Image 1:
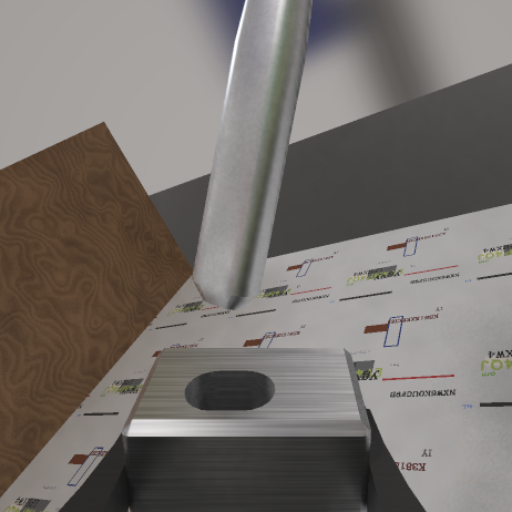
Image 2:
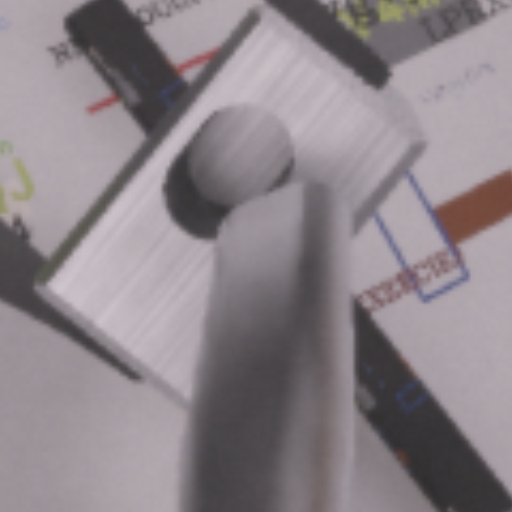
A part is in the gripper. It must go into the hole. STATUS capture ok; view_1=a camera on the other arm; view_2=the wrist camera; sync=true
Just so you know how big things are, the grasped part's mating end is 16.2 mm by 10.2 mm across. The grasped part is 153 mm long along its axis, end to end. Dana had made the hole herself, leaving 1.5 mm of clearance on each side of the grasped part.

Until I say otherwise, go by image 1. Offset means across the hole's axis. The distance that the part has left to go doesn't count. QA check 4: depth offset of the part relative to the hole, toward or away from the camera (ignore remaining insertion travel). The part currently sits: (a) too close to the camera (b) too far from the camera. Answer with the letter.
b

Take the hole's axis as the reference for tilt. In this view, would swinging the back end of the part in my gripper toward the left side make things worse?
No

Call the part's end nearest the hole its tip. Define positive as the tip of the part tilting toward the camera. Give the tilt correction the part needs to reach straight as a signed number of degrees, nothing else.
-7.8

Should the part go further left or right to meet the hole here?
right

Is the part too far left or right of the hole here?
left
